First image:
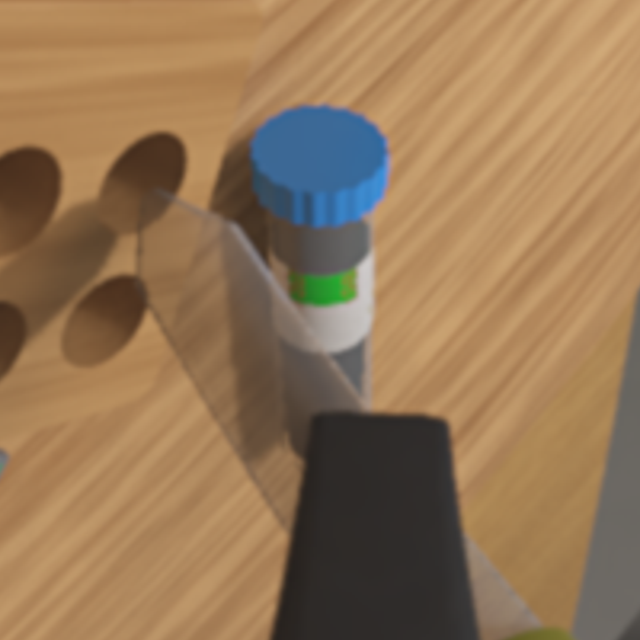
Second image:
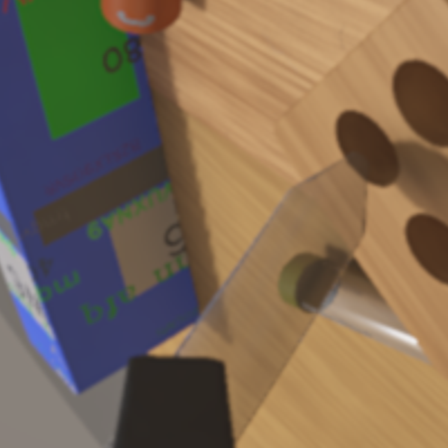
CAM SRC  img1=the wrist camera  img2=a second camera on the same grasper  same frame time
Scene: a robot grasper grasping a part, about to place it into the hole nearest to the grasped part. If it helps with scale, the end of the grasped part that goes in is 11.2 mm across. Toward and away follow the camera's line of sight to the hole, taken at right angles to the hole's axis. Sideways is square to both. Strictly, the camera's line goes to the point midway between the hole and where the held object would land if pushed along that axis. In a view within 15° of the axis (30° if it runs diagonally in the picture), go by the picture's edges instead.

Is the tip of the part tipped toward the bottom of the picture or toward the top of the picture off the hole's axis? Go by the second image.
up

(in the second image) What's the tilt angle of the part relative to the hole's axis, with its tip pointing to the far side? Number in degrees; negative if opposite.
6

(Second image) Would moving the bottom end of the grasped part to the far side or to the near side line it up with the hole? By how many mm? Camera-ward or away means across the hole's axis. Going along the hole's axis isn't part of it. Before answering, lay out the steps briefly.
The second image: tip at (358, 160), hole at (366, 149)
The first image: tip at (152, 200), hole at (143, 184)
Let g be the gap along the axis, d the offset away from the second image's camera, and s the offset downward in the second image
s ≈ 0.6 mm
In the second image it looks 1.6 mm out along the axis: 0.84 g + 0.54 d = 1.6
In the first image it looks 0.8 mm across the axis (down is positive): -0.85 d + 0.52 s = 0.8
Solving: g = 2.3 mm, d = -0.6 mm
Final answer: far side, 0.6 mm
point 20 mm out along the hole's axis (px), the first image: (289, 287)
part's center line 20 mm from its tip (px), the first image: (235, 333)
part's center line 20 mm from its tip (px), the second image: (287, 274)
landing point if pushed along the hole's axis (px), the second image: (370, 152)
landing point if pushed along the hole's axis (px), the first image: (137, 189)

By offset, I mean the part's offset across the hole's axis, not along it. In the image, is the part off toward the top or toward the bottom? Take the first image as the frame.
Bottom
